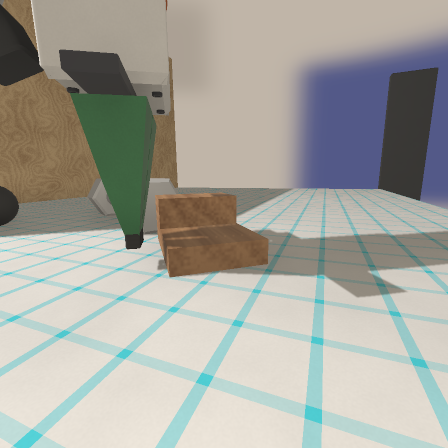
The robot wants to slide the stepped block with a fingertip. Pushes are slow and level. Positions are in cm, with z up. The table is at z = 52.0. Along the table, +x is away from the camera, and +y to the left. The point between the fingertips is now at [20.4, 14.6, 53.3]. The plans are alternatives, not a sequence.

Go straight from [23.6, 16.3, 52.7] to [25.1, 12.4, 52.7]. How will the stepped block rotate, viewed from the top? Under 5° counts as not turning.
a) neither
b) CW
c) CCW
b

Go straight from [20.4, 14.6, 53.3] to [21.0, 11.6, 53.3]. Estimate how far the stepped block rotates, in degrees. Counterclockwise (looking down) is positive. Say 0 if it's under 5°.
17

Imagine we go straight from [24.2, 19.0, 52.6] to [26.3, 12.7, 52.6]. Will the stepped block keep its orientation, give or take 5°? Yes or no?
No
